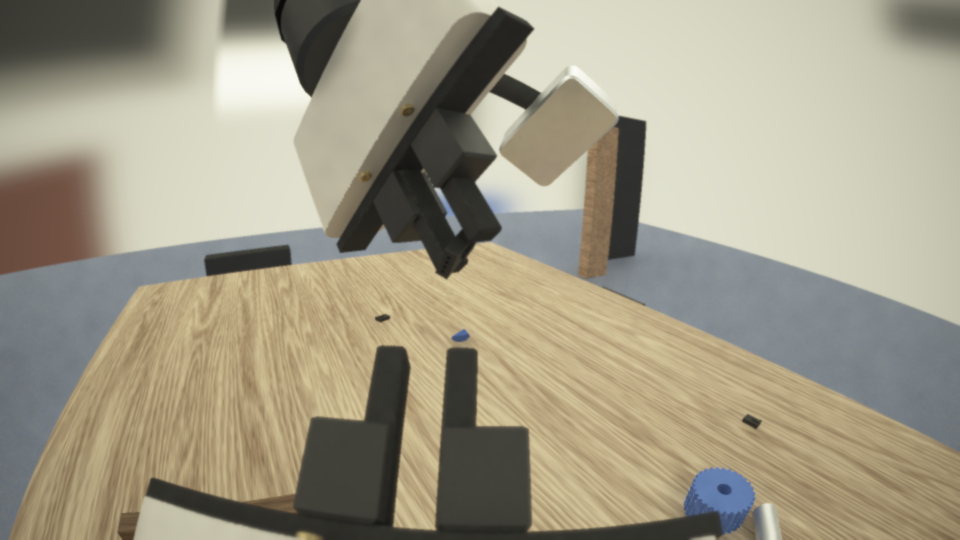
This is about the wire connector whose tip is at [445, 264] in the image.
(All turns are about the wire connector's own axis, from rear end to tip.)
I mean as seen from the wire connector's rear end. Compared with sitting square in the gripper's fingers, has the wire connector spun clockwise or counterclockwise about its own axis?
Clockwise
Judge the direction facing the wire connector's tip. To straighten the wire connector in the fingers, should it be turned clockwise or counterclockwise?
Clockwise
